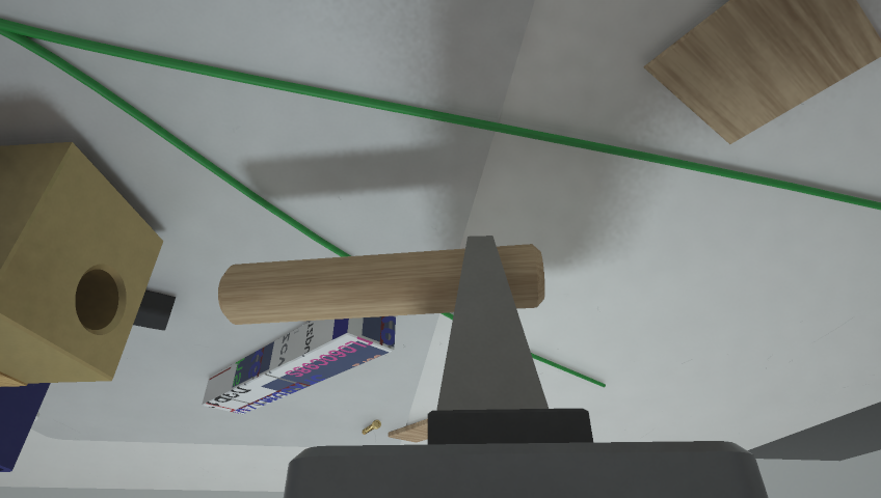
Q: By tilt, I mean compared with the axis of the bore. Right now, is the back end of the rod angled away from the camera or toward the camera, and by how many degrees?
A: Toward the camera, 2 degrees
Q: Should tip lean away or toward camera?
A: toward
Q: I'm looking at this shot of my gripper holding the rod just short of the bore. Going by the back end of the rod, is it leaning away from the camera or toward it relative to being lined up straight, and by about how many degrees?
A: Toward the camera, 2°
